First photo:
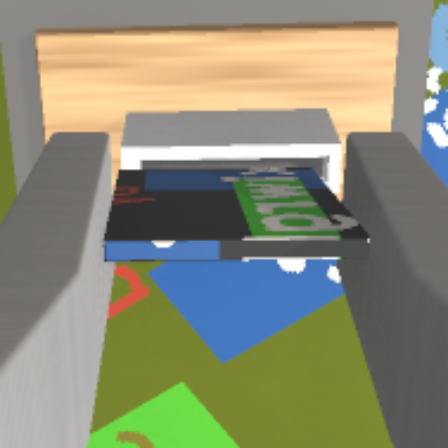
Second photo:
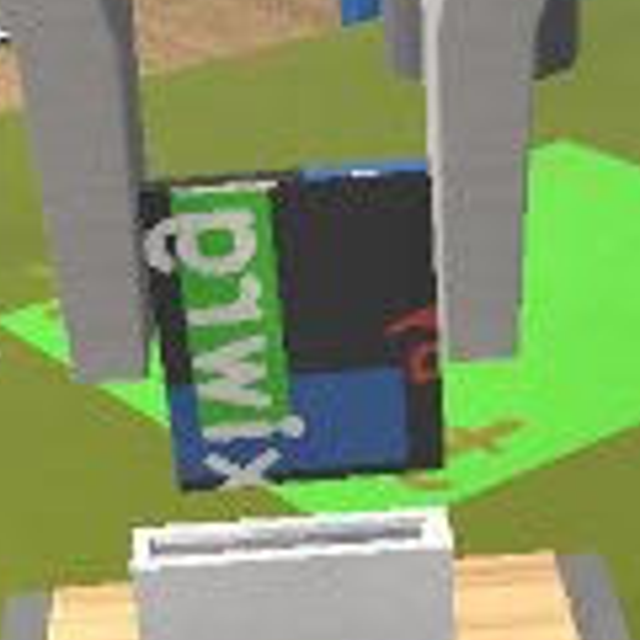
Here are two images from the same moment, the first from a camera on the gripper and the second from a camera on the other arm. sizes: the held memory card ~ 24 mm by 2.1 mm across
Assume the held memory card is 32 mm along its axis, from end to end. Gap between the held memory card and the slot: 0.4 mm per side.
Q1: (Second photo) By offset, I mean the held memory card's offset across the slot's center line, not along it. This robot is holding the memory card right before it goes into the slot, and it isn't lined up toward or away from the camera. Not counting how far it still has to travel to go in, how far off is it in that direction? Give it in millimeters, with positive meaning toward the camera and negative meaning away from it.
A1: +2.6 mm
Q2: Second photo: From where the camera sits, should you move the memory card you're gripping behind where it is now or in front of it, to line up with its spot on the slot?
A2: Behind
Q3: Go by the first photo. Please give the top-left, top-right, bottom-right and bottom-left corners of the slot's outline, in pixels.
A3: [138, 162], [323, 159], [323, 178], [138, 182]
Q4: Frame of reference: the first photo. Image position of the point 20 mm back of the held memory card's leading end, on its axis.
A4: [227, 216]
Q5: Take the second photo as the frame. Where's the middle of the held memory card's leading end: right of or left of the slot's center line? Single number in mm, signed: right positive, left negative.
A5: 2.3
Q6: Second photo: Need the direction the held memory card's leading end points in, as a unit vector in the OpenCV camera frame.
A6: [0.05, 0.84, 0.55]
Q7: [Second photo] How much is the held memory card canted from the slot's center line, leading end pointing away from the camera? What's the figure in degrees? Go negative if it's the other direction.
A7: 12
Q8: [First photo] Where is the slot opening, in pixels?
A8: [230, 170]
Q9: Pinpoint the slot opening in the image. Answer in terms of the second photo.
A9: [291, 537]
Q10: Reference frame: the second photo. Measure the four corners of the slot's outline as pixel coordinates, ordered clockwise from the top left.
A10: [157, 539], [423, 519], [426, 534], [156, 554]
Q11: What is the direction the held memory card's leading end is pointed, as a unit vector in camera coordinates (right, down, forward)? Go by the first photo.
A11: [-0.03, -0.20, 0.98]
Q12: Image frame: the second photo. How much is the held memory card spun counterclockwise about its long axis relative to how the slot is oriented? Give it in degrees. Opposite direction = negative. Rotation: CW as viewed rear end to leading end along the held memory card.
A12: -1
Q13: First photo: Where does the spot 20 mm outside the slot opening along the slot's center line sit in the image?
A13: [238, 241]
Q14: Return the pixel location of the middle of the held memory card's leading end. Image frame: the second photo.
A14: [313, 475]
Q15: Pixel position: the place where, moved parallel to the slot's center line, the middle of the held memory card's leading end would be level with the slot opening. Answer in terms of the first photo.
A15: [213, 153]
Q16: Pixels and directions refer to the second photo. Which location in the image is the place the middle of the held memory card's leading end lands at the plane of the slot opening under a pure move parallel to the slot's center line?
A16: [317, 549]
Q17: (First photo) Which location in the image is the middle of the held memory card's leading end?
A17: [215, 176]
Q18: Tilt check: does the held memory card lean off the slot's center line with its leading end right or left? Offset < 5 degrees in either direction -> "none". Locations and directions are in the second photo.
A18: none
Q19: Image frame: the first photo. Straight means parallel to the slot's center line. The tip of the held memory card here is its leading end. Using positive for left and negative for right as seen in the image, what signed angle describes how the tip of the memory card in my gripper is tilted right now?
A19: 3°
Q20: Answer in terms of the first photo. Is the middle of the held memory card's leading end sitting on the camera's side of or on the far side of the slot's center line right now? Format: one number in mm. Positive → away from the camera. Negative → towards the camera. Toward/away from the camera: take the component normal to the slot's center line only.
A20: -2.8
